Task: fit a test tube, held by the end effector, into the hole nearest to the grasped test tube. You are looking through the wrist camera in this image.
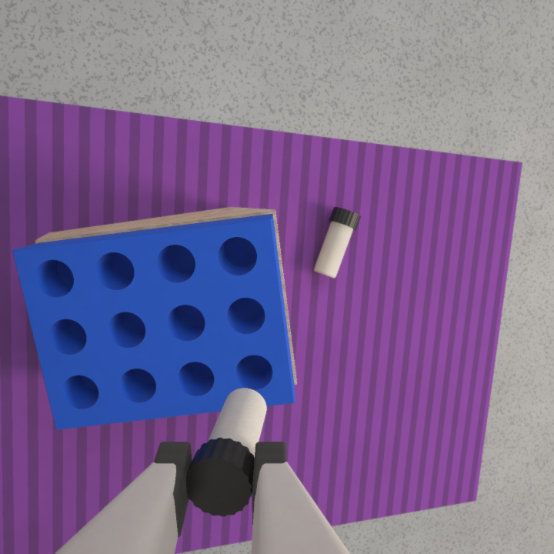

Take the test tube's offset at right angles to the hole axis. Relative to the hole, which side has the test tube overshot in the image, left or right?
Left

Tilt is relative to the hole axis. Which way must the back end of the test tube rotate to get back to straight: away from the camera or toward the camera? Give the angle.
Toward the camera, 4°

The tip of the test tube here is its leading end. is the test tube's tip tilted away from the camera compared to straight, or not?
no

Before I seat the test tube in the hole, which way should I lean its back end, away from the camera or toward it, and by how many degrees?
Toward the camera, by 4 degrees.

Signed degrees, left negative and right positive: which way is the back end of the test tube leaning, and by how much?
-6°

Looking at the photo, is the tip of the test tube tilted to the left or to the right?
To the right.

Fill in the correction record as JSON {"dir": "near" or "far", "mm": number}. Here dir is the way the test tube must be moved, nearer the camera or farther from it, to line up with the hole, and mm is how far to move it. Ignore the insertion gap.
{"dir": "far", "mm": 1}

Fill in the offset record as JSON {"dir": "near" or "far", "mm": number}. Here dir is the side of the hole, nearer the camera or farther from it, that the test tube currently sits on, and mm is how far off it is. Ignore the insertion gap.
{"dir": "near", "mm": 1}
